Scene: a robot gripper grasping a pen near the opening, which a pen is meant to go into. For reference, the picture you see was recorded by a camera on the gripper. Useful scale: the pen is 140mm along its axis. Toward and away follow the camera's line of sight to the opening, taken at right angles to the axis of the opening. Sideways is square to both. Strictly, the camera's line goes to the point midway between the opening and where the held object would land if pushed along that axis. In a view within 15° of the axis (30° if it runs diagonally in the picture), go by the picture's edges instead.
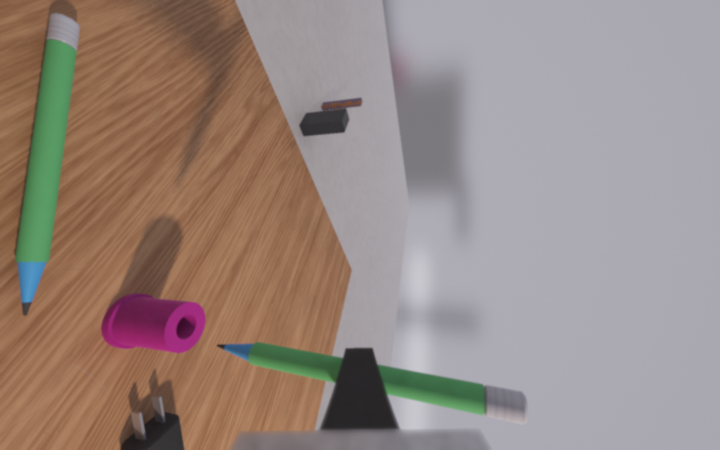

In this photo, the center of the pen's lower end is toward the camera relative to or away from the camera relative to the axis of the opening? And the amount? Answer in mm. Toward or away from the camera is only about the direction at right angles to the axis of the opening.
4.8 mm toward

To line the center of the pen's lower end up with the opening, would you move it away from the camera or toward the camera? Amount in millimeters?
4.8 mm away

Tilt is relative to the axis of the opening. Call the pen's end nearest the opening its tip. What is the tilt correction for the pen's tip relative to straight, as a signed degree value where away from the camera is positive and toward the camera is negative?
-2°

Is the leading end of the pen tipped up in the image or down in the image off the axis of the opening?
up

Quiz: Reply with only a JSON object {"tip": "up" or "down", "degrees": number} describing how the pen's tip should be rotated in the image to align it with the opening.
{"tip": "down", "degrees": 2}
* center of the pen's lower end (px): (217, 345)
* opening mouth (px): (186, 326)
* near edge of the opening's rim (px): (177, 325)
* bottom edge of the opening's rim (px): (182, 339)
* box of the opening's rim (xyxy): [176, 314, 196, 339]
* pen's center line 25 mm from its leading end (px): (258, 353)
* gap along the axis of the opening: 27.6 mm
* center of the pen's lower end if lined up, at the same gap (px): (227, 331)
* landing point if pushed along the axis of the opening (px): (175, 339)
